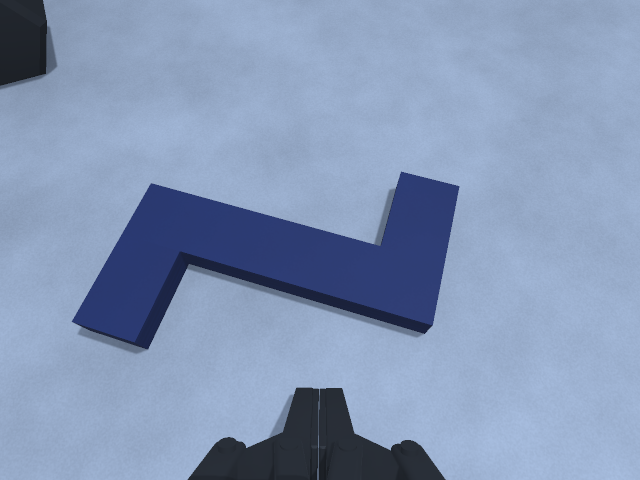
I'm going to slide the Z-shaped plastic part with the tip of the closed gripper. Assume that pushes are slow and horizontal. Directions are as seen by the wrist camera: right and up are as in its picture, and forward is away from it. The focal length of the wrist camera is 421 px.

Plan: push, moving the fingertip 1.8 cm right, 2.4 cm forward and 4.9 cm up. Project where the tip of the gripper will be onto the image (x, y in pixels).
(365, 253)

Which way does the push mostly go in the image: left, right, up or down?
up

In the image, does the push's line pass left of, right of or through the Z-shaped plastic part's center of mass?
Right of it

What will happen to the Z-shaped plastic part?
It slides, and turns counterclockwise by about 20° (seen from above).
